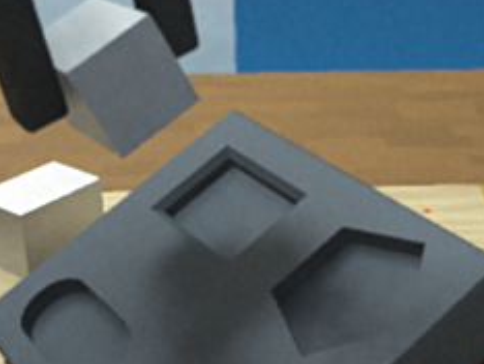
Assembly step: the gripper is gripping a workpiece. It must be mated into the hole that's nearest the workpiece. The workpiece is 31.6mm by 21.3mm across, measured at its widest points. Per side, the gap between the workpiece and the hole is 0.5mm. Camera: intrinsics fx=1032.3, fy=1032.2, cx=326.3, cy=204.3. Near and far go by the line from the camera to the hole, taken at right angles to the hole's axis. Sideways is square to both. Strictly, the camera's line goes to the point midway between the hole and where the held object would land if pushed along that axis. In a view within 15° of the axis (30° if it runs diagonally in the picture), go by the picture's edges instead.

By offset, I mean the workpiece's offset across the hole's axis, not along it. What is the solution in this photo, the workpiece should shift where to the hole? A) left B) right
B
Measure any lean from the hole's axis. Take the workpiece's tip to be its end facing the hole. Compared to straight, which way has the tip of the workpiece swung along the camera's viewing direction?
Toward the camera
